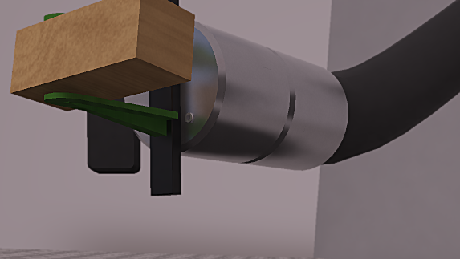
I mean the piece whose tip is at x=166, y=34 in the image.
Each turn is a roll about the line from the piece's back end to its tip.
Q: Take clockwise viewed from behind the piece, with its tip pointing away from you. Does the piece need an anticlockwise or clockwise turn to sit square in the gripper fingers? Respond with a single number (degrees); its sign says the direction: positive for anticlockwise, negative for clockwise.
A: -8

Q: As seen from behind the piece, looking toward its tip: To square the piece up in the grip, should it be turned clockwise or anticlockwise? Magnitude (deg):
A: 8° clockwise

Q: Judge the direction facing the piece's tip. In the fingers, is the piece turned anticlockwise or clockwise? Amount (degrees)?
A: 8° clockwise
